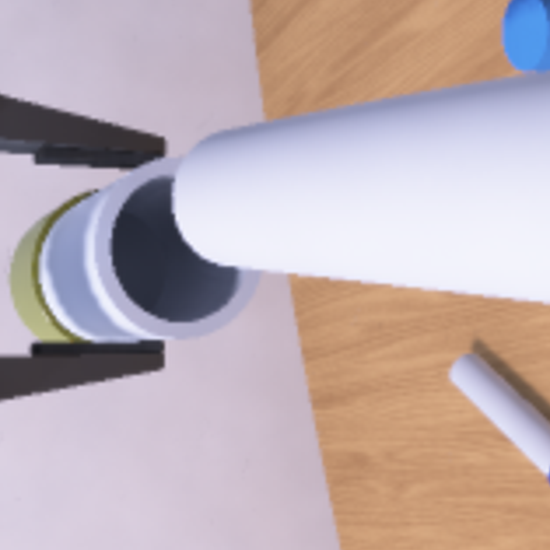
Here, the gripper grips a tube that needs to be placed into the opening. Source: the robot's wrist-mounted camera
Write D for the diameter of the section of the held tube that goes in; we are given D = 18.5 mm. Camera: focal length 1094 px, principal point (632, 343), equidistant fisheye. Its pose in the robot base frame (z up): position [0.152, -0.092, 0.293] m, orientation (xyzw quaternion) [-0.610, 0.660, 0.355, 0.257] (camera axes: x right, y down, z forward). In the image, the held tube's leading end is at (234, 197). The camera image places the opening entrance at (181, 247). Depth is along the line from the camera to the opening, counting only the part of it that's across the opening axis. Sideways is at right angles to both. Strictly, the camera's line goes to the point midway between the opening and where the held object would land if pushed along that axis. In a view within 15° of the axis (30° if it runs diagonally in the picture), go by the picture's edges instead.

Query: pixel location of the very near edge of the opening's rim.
(114, 271)
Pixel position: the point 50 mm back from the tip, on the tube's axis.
(419, 190)
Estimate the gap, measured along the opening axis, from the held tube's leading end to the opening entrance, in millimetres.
17.3 mm
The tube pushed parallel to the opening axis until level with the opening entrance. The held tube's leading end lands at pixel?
(194, 212)
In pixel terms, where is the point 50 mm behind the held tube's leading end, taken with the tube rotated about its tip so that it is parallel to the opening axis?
(417, 133)
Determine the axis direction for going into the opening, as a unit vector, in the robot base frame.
[0.00, 1.00, 0.05]
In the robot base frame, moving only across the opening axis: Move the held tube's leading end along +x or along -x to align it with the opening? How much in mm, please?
-x, 4.9 mm
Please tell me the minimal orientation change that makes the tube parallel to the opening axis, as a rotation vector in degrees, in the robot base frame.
[1, 0, 6]
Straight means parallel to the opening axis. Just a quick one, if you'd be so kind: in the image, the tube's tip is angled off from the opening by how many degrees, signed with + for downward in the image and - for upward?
-6°
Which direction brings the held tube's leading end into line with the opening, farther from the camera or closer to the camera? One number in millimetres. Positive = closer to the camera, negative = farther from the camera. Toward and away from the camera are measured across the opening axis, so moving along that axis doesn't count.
+3.7
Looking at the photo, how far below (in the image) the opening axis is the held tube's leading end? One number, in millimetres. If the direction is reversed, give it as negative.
-4.3
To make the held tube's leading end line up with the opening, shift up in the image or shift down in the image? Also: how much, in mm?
down, 4.3 mm
